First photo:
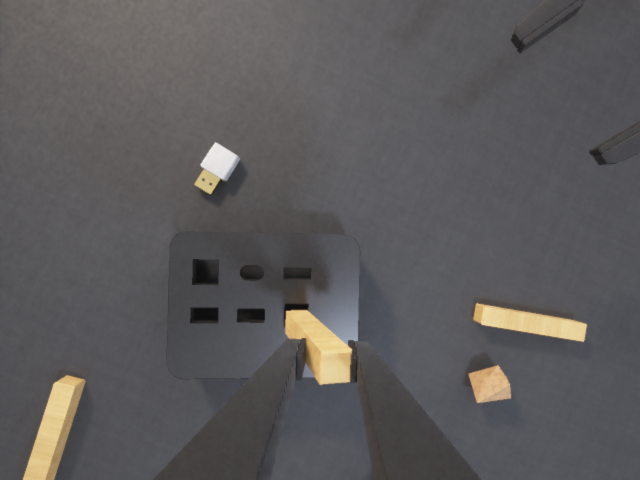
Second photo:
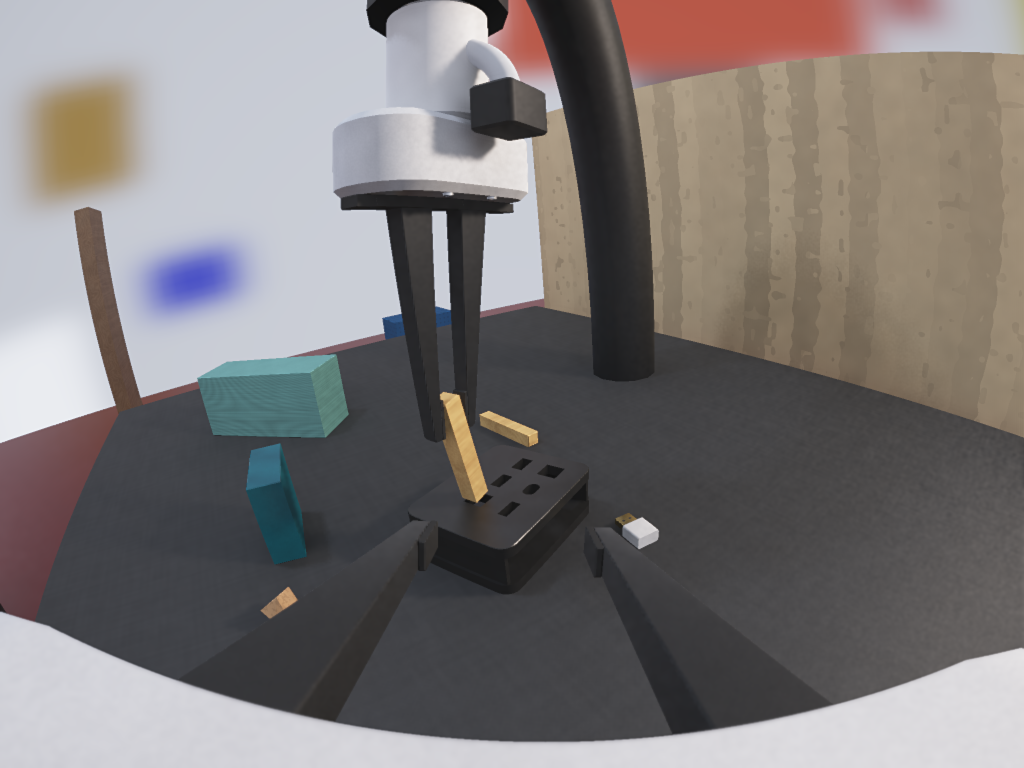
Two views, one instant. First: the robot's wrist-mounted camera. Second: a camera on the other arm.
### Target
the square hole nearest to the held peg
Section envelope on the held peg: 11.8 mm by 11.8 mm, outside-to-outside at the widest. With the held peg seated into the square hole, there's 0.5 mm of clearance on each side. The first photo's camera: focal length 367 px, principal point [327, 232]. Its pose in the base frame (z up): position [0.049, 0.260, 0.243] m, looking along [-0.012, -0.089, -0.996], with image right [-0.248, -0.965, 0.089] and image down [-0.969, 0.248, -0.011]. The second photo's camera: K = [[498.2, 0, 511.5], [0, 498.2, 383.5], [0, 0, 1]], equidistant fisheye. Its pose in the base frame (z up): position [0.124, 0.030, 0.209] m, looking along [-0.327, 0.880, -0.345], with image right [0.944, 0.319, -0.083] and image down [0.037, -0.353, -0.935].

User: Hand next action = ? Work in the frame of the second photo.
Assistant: Tilt the held peg's rear end 8 degrees to the right and 8 degrees away from the viewer, pivoting on its tip. Move the held peg 2 mm to the right and 2 mm toward the viewer. Then slide it straight in.
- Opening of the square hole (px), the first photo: [296, 315]
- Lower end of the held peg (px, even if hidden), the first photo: [296, 321]
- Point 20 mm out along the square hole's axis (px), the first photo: [296, 324]
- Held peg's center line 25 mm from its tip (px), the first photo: [306, 332]
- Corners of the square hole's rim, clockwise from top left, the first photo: [285, 304], [308, 304], [307, 327], [284, 327]
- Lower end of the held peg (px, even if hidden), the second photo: [475, 495]
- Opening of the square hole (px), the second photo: [478, 498]
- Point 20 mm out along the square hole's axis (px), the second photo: [474, 472]
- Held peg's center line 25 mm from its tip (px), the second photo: [465, 465]
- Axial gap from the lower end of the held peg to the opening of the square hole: 2 mm
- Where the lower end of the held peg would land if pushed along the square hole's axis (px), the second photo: [475, 497]
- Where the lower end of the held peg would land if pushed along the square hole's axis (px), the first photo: [295, 320]

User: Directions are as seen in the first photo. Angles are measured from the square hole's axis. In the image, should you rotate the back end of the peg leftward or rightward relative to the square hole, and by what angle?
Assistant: Leftward, 11°

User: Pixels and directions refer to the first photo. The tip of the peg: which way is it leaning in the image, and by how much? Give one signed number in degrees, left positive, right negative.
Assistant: 11°
